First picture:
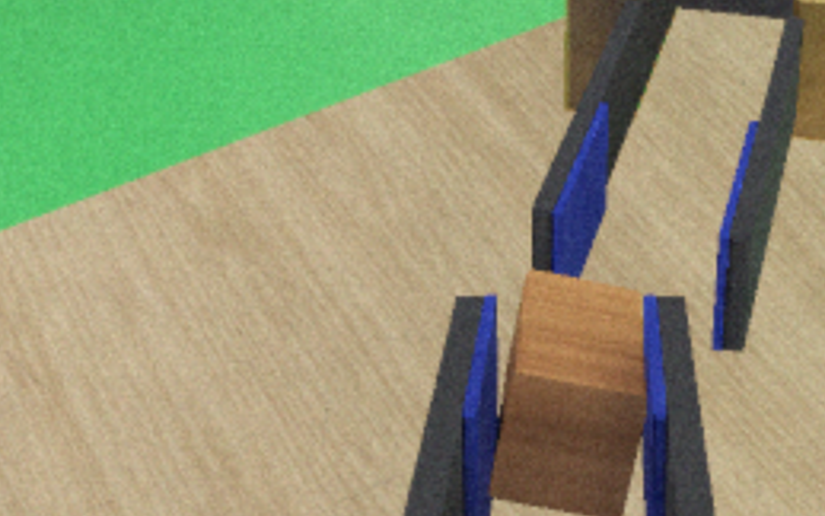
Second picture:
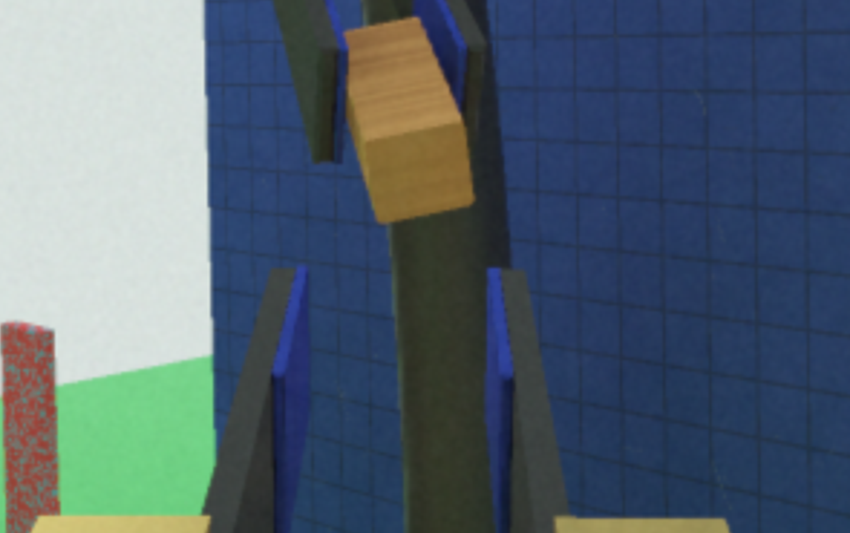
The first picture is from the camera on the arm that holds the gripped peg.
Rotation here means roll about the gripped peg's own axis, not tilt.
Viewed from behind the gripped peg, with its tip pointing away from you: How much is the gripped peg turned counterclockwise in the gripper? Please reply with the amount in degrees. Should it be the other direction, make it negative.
-11
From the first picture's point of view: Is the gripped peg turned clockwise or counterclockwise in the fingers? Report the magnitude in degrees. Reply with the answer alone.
Clockwise, 11 deg
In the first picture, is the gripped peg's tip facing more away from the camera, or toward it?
Away
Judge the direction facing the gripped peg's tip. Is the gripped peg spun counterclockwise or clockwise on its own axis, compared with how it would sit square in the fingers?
Counterclockwise
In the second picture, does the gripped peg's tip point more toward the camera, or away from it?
Toward
